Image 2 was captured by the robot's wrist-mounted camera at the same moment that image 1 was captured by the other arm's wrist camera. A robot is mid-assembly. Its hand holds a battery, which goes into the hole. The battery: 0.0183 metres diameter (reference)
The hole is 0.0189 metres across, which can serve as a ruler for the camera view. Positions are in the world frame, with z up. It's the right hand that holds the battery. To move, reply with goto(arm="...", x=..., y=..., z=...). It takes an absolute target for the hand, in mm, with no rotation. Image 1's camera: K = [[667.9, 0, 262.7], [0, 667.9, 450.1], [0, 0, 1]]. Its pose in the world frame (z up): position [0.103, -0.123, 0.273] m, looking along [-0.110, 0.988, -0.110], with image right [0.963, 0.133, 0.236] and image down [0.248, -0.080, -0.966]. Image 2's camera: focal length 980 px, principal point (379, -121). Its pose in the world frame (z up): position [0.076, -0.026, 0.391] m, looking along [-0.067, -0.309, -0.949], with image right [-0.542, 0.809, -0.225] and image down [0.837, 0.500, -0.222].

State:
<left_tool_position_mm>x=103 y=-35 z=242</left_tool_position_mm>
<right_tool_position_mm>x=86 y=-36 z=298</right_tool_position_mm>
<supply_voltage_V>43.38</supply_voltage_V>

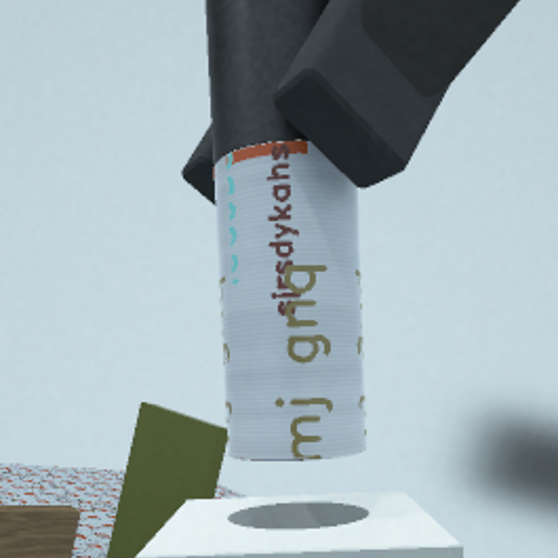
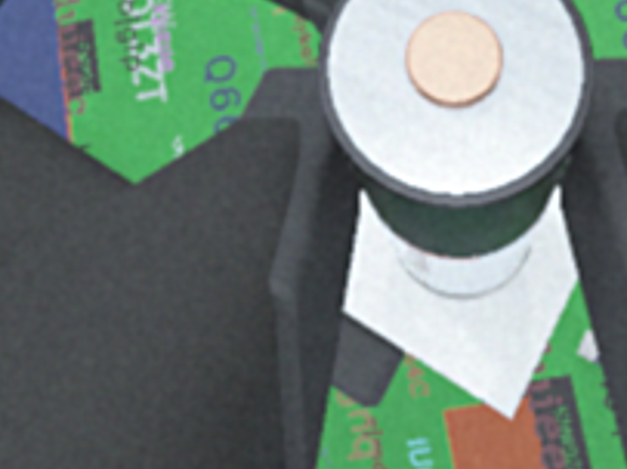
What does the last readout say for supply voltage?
43.38 V
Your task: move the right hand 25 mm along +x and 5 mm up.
goto(arm="right", x=111, y=-36, z=303)
